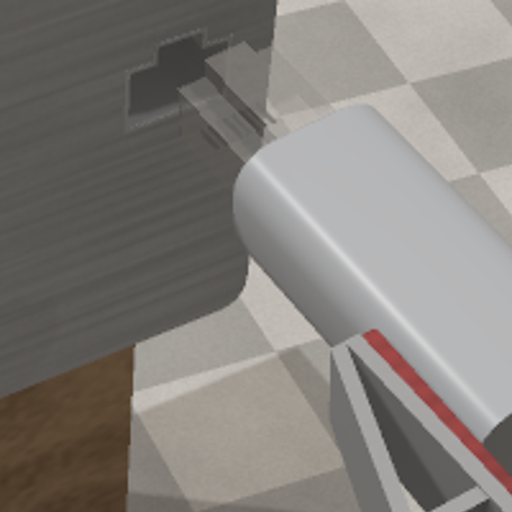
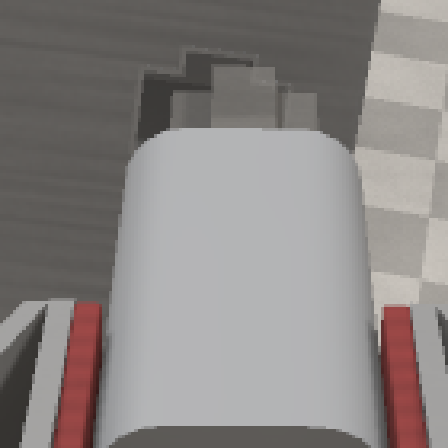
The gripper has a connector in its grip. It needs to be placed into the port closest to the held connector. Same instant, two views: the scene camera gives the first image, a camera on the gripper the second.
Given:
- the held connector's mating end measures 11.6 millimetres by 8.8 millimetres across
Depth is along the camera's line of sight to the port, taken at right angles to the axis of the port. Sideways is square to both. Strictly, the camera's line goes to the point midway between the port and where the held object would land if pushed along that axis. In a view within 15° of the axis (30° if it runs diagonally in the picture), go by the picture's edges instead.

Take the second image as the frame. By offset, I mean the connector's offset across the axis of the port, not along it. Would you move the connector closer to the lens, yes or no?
No

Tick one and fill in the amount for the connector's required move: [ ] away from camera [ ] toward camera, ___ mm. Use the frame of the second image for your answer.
Away from camera, 1.7 mm

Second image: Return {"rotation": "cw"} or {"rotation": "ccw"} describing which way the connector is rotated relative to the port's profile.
{"rotation": "ccw"}

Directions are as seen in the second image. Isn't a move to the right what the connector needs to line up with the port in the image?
No
